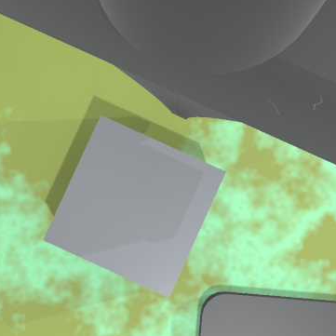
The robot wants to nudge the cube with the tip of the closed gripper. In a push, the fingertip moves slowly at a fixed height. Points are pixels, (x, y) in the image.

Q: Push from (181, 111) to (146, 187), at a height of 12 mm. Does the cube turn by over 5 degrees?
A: No
